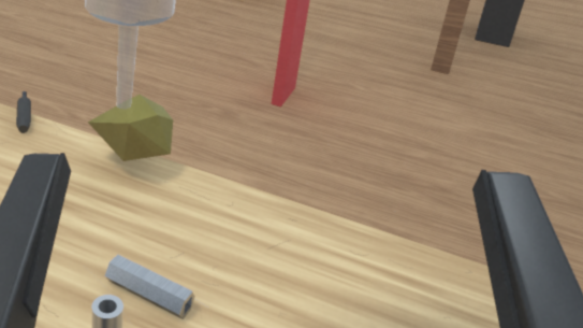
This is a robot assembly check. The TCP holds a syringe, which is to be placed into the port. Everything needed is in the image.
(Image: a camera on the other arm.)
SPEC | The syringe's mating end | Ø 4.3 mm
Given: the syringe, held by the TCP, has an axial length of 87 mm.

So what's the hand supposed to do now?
Tilt the syringe's rear end 2.2° to the far side, pivoting on its leading end. Move the syringe 3 mm left and 5 mm to the near side. Then push it straight in.
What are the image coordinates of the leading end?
(123, 105)
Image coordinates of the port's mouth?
(107, 306)
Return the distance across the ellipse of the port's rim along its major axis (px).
19 px
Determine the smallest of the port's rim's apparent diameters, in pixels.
14 px
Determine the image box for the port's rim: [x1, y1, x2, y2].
[98, 299, 116, 313]
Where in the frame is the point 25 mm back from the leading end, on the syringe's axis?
(130, 3)
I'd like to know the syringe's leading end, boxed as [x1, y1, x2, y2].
[116, 101, 131, 109]
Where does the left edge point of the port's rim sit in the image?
(98, 306)
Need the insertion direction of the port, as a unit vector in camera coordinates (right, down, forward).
[-0.06, 0.88, 0.48]
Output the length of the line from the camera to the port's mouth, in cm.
18.7 cm
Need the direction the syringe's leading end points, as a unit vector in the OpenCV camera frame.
[-0.09, 0.86, 0.51]
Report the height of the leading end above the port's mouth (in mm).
58 mm
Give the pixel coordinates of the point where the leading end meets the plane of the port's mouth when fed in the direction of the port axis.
(118, 293)
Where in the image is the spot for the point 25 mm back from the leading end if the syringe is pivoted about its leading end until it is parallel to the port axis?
(126, 1)
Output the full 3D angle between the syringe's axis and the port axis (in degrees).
2.8°
